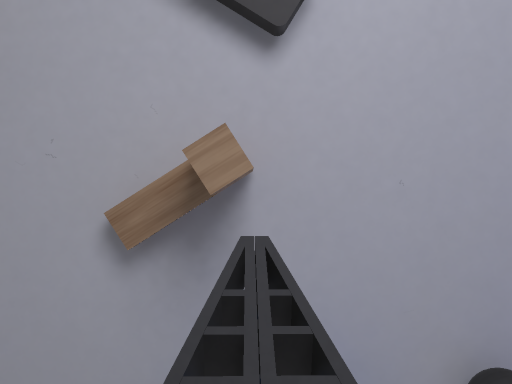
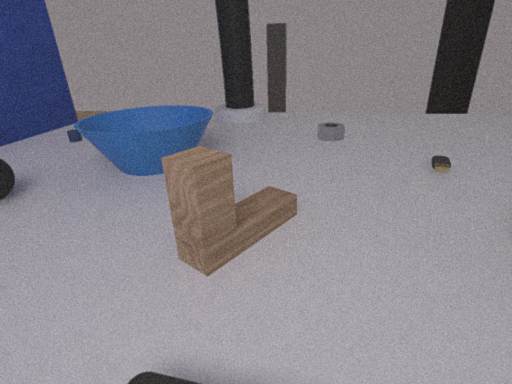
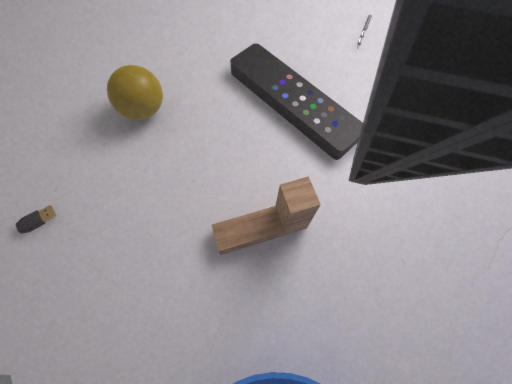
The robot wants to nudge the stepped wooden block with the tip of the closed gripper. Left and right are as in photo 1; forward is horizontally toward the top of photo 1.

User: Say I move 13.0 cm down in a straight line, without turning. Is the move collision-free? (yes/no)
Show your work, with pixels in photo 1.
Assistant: Path of the gripper's tip: (254, 254) to (251, 219)
Height above the table: 17.1 cm to 4.1 cm
Nothing is in the way.
Answer: yes
